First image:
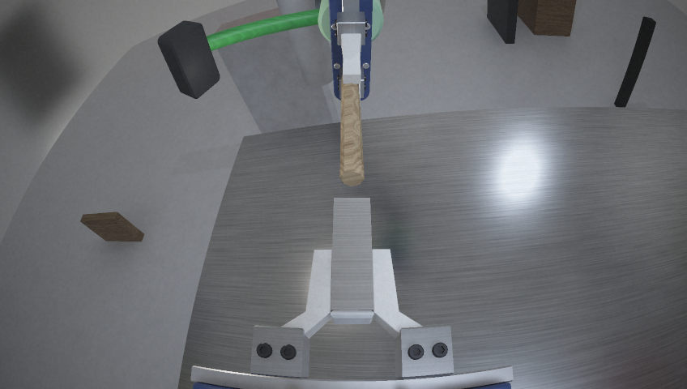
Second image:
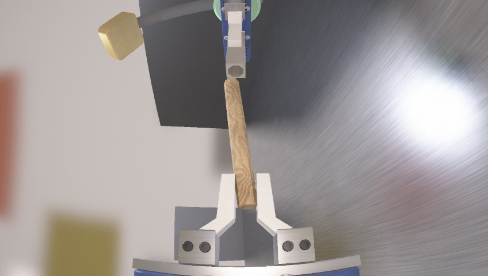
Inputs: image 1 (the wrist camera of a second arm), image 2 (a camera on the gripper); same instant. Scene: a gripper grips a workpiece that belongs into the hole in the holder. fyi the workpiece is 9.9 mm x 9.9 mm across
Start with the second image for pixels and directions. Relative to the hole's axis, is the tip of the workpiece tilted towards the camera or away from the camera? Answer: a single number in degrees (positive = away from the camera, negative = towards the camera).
0.9
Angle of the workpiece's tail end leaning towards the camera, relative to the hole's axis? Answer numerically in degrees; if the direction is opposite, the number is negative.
0.9
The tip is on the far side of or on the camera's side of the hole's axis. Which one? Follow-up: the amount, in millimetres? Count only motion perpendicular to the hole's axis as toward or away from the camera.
0 mm
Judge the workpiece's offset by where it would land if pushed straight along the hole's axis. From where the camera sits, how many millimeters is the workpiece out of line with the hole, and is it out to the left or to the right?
3 mm, to the left
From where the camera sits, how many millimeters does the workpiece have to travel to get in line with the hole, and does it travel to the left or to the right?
3 mm, to the right
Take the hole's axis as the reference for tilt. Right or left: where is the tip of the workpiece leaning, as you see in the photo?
left
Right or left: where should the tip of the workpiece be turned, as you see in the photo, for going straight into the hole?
right
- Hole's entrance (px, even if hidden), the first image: [352, 206]
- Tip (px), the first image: [352, 179]
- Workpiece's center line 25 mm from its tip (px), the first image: [351, 140]
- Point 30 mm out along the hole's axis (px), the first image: [351, 151]
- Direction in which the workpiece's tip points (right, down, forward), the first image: [0.00, 0.77, -0.64]
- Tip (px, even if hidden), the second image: [231, 82]
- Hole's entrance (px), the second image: [235, 71]
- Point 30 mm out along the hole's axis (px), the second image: [235, 101]
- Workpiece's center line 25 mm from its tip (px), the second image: [234, 109]
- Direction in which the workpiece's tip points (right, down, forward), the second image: [-0.13, -0.84, 0.53]
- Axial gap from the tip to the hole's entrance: 12 mm
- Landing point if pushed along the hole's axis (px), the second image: [231, 71]
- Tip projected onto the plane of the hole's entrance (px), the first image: [352, 203]
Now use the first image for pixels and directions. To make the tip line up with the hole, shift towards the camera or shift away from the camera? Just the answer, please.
Away
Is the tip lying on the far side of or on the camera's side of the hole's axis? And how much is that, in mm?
3 mm to the camera's side
